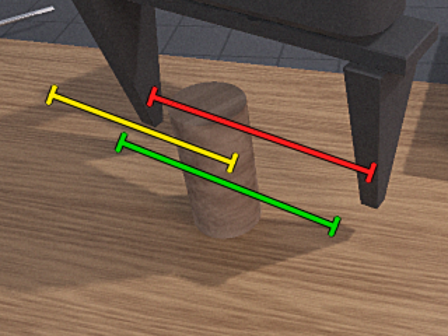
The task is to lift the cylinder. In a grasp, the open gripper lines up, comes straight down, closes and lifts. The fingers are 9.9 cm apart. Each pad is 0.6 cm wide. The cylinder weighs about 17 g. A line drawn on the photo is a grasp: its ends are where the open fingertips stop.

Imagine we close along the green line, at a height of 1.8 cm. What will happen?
It's held firmly, and lifts cleanly.
